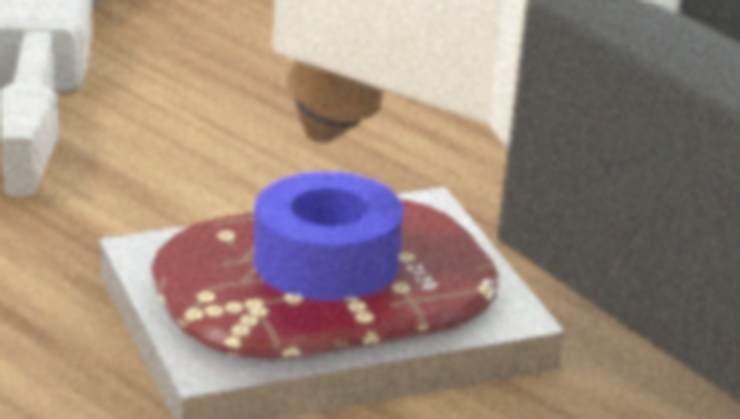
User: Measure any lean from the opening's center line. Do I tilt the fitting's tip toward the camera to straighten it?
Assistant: Yes.

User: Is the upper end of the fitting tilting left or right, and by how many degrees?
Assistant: Right, 15 degrees

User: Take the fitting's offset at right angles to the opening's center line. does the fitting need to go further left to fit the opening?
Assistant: no

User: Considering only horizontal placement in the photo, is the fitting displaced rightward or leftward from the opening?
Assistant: It's displaced leftward.

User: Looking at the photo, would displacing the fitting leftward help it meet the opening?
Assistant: No
